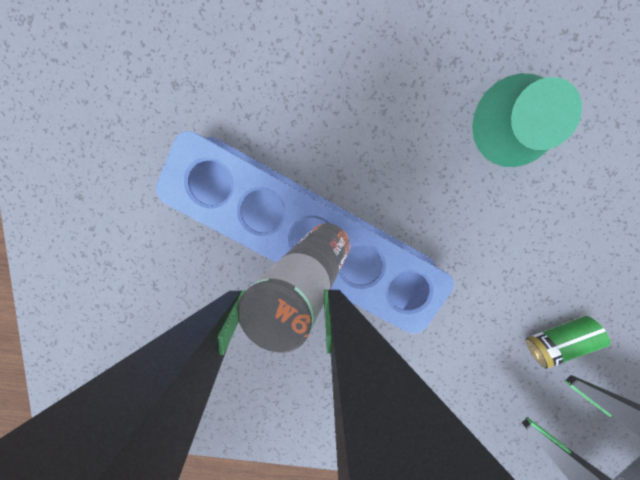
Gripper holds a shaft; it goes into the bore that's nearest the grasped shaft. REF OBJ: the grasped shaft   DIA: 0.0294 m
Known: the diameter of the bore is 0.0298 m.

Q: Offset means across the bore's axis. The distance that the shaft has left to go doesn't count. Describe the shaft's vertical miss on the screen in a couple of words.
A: Too far down
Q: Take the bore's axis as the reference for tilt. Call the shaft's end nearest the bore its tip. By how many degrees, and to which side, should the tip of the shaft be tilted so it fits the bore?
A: 12.0° to the left
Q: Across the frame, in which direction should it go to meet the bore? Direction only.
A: left
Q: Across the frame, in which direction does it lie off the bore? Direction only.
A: right
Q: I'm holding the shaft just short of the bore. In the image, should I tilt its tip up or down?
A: Down
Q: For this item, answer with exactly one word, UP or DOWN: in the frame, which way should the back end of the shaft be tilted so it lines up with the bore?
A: UP
